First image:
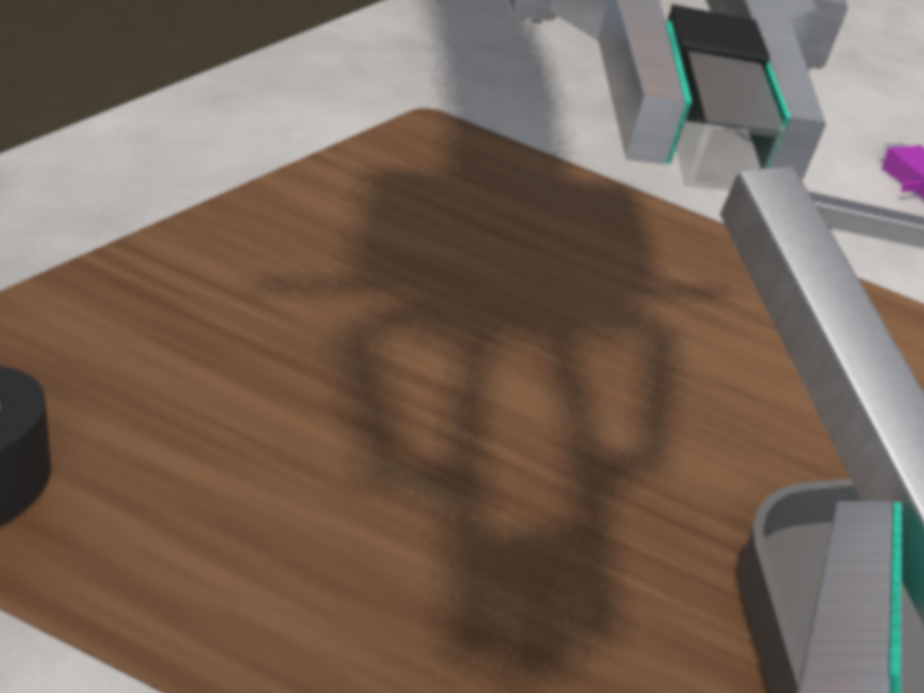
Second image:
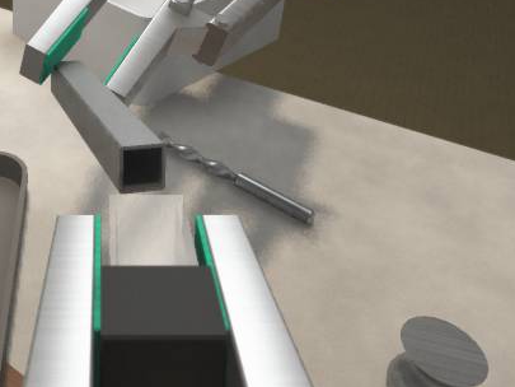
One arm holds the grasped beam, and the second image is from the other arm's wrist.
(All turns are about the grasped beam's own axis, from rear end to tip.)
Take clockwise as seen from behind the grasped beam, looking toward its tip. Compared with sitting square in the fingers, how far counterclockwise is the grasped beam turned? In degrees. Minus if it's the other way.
-27
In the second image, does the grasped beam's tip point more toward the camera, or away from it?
toward
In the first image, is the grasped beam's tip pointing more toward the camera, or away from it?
away
